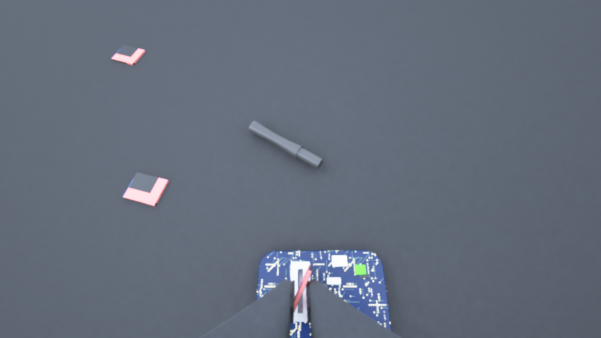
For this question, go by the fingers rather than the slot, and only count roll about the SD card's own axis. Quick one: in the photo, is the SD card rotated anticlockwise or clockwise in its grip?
It's rotated clockwise in its grip.

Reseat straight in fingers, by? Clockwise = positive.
-26°

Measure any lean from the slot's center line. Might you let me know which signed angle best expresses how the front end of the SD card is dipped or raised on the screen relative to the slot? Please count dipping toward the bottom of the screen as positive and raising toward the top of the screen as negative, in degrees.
-5°

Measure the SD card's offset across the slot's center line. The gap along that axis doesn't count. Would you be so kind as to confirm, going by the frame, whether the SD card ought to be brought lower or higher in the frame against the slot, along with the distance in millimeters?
Lower, 2.2 mm

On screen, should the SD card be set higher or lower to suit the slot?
lower

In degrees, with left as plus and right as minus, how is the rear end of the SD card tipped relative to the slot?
-4°

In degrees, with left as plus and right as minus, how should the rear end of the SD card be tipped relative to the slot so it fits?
+4°

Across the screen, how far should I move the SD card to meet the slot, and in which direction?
1.8 mm to the left

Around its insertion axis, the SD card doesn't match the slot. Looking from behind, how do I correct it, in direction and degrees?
Counter-clockwise by 26°
